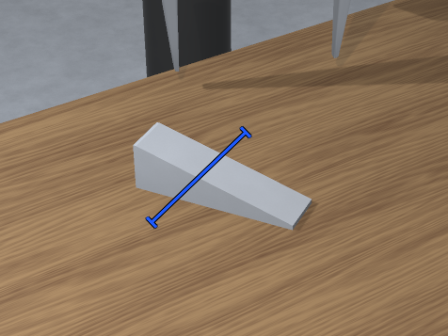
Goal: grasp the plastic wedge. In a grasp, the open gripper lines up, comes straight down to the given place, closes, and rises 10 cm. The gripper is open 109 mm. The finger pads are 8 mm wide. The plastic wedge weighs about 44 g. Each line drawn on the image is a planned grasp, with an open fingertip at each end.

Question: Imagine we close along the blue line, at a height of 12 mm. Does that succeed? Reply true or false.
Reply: true
